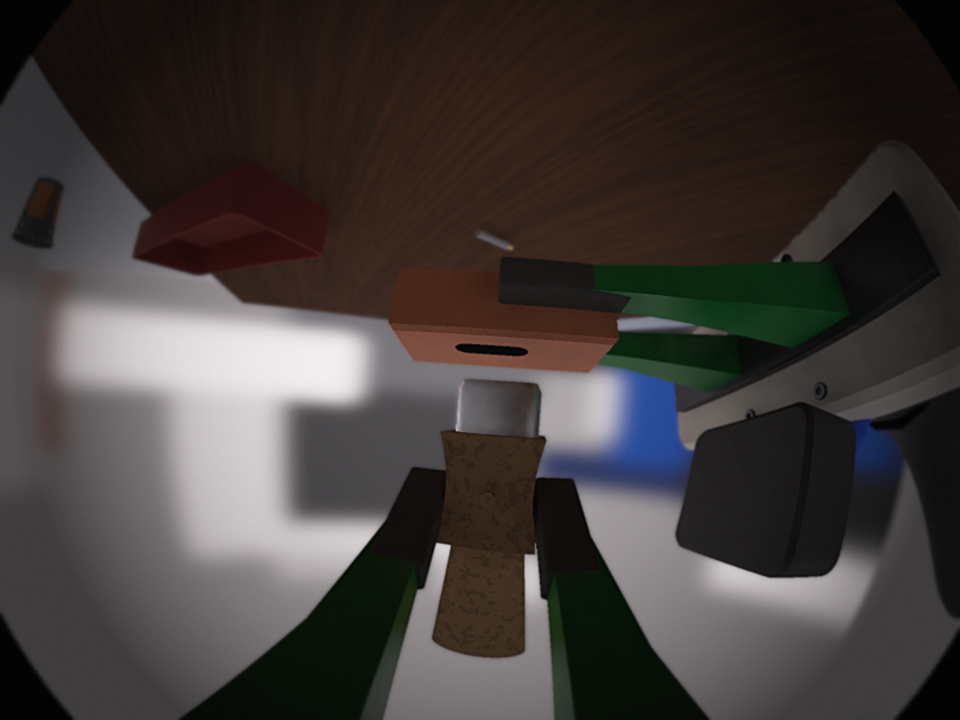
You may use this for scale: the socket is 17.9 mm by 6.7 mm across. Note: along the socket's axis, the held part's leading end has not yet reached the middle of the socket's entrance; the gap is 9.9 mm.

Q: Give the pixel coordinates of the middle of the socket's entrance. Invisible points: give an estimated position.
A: (491, 350)
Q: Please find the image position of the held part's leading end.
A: (500, 381)
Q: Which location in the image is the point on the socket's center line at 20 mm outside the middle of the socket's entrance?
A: (485, 432)
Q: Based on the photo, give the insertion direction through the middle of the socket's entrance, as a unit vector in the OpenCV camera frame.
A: [0.08, -0.94, 0.33]
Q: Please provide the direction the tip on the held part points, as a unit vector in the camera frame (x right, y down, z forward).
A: [0.08, -0.98, 0.16]
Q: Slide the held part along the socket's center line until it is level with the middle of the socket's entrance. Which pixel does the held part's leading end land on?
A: (503, 338)
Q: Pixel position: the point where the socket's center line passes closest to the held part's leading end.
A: (488, 389)
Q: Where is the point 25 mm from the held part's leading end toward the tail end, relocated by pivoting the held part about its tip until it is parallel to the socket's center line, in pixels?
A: (491, 501)
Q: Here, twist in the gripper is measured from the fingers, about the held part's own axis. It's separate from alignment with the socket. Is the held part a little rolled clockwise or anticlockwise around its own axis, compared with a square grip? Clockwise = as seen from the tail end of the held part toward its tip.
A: Anticlockwise
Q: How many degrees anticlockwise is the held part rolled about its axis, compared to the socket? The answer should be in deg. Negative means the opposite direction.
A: 6
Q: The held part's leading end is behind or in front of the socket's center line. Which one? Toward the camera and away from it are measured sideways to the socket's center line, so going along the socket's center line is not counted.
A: In front
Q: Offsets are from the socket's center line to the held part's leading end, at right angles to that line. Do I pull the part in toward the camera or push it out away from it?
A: Push it out away from the camera, 7.7 mm.
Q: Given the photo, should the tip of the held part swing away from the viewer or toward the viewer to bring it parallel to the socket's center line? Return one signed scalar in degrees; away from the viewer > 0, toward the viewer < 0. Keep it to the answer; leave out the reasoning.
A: 10
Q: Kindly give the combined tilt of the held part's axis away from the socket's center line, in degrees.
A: 10
